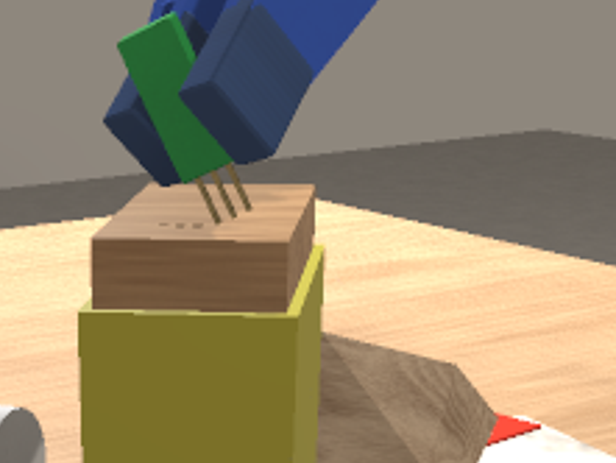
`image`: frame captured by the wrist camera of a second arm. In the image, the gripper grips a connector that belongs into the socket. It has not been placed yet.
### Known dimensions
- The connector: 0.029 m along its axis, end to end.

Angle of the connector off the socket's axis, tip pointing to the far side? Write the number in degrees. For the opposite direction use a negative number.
4.9
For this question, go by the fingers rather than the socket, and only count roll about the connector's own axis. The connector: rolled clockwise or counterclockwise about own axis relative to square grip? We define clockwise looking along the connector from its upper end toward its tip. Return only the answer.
counterclockwise
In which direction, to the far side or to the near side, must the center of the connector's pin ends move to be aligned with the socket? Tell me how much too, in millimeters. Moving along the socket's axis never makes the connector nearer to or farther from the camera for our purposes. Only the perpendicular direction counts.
Can't tell exactly from this view: probably between 2.0 mm to the near side and 8.0 mm to the far side. A closer look or another angle would help.
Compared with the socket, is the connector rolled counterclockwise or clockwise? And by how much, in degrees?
Hard to tell from this view: probably between 35.0° clockwise and 2.0° clockwise. A closer look or another angle would help.
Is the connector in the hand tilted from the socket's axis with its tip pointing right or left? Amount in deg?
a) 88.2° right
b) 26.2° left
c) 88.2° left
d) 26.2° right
d
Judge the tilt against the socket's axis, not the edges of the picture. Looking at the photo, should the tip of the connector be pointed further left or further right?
It should be pointed further left.
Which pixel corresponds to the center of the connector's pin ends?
(234,217)
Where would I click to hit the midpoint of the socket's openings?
(180,225)
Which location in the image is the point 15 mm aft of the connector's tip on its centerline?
(189,122)
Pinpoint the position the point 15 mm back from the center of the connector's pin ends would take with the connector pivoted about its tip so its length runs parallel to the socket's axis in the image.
(236,108)
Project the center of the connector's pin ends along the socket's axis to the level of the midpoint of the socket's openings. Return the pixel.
(234,226)
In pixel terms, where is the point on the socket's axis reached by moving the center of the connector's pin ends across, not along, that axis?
(180,216)
